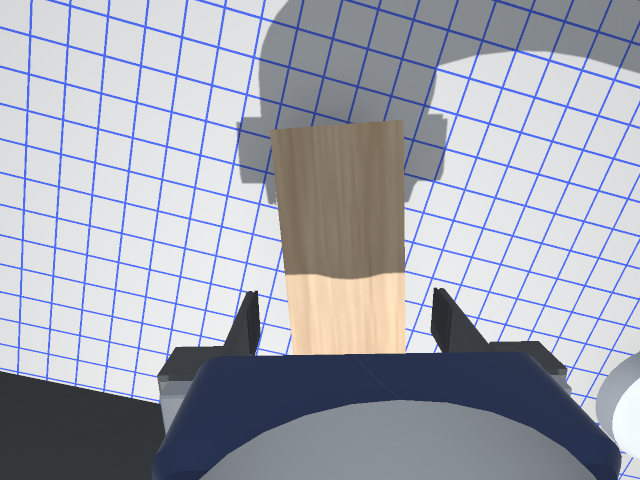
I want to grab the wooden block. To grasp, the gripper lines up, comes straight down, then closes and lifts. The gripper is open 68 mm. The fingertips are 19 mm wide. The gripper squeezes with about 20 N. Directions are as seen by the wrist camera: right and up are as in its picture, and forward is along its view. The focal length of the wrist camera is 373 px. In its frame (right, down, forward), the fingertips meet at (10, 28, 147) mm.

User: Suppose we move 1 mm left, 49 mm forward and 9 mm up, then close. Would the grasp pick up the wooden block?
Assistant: Yes

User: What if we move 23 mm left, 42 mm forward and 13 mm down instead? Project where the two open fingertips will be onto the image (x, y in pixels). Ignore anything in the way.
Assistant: (227, 322) and (361, 320)

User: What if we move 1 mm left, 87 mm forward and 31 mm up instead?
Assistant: (280, 236) and (389, 234)
